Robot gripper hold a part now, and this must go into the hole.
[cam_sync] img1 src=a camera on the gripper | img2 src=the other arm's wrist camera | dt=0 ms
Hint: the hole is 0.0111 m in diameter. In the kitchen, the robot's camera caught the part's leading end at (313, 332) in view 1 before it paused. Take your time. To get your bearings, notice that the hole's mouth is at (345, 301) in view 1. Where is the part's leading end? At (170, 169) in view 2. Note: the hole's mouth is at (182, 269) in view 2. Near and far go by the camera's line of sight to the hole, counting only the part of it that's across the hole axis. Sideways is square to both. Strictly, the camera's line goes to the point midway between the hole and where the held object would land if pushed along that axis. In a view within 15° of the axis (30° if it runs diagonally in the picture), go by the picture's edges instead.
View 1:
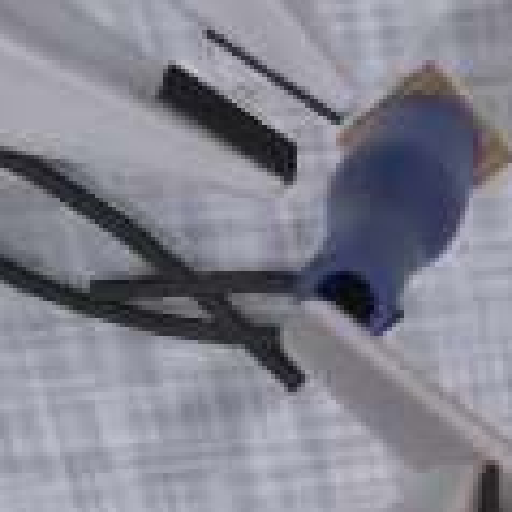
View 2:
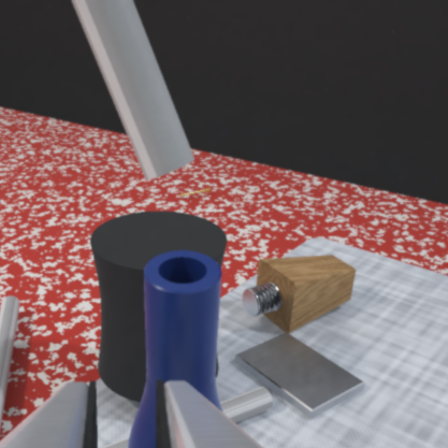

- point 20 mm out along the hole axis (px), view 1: (323, 343)
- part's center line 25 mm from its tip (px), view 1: (364, 376)
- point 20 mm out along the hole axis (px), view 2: (183, 189)
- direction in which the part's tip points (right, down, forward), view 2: [0.39, 0.88, 0.26]
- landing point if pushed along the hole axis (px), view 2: (169, 277)
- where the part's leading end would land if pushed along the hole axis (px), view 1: (343, 279)
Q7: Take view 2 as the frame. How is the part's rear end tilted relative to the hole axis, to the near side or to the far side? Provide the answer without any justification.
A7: far side
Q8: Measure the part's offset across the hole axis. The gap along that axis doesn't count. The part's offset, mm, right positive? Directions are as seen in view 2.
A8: -2.9 mm
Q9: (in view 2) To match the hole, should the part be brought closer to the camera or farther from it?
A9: Farther
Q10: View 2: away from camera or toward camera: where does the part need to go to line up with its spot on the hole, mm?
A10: away from camera, 3.0 mm
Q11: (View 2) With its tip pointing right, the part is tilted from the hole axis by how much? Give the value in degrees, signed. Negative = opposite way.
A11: +22
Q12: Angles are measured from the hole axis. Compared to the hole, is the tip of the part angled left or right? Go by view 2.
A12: Right.
